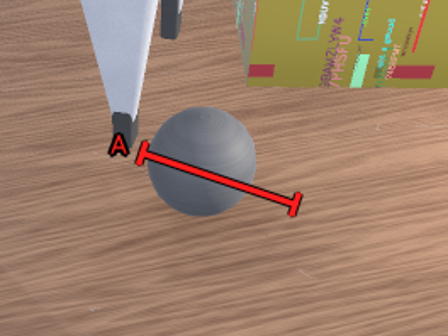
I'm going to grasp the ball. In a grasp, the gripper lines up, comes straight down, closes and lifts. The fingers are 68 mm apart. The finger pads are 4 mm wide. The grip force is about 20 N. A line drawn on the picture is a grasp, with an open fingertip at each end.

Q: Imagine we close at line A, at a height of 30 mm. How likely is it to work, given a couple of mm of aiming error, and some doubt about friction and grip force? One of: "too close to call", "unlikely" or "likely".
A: unlikely
